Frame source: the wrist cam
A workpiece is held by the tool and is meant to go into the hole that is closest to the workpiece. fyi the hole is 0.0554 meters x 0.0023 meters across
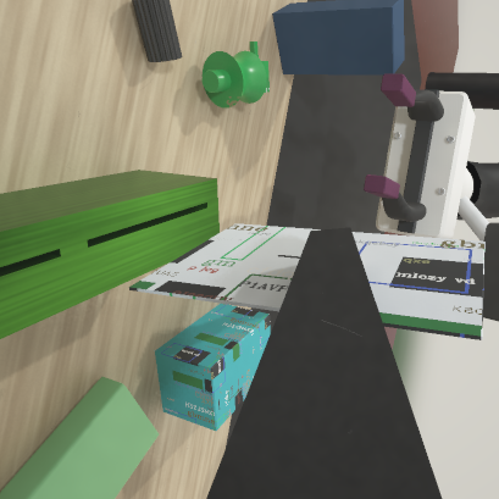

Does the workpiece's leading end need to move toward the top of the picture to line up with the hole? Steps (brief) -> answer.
Tip at (191, 251), hole at (157, 221)
Gap along the axis ≈ 20.8 mm
Pushed straight in, it lands at (140, 241)
Its miss has a component of 22.8 px toward the bottom of the picture
Scale that way ≈ 2.97 px/mm
Offset = 22.8 / 2.97 = 7.7 mm
So: yes
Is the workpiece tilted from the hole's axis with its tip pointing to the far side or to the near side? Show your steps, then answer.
Tip at (191, 251)
50 mm back along its center line: (344, 266)
If it were straight, that would be at (340, 279)
The difference has a component of 2.0 px to the far side
At about 1.15 px/mm, that's 2.0 / 1.15 = 1.7 mm
Its rear end leans asin(1.7 / 50) = 2° that way, so its tip points to the near side
So: near side
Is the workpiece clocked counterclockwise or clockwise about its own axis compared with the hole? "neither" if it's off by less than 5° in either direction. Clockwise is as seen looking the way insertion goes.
neither
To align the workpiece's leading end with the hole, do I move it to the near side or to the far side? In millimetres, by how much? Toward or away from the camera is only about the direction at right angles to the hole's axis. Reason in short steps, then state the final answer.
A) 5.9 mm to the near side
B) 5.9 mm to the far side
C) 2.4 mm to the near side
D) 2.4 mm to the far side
Tip at (191, 251), hole at (157, 221)
Gap along the axis ≈ 20.8 mm
Pushed straight in, it lands at (140, 241)
Its miss has a component of 12.9 px to the near side
Scale that way ≈ 2.18 px/mm
Offset = 12.9 / 2.18 = 5.9 mm
So: B
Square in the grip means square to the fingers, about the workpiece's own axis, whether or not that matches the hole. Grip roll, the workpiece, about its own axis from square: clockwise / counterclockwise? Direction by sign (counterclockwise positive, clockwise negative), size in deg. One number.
-13
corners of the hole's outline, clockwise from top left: (87, 239), (206, 202), (207, 207), (88, 247)
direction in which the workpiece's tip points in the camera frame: [-0.94, -0.08, 0.33]
